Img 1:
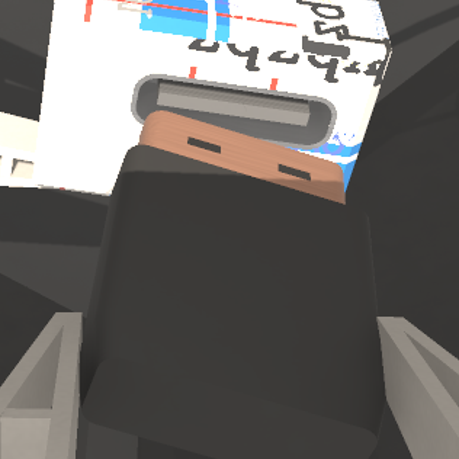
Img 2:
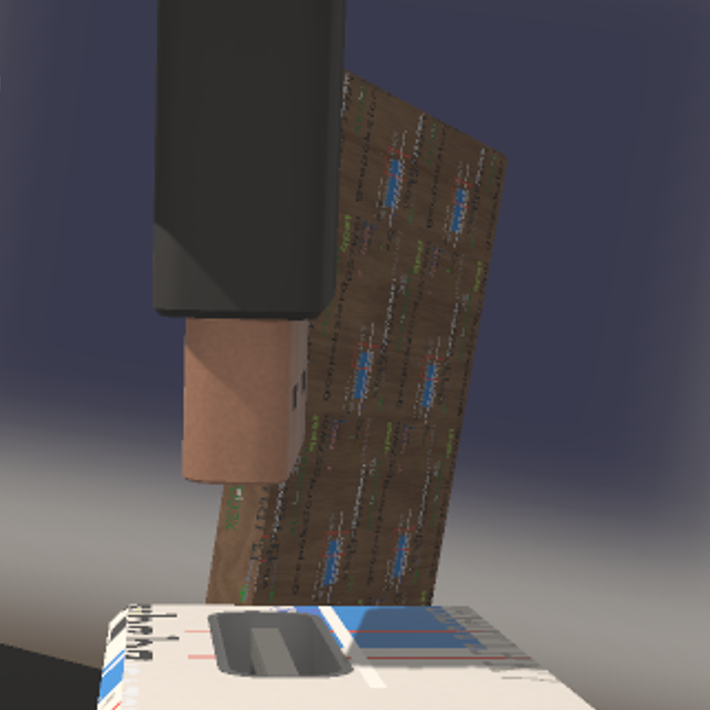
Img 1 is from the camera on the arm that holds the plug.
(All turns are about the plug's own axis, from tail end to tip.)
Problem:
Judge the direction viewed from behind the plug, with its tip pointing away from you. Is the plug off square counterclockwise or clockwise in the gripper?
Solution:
Clockwise
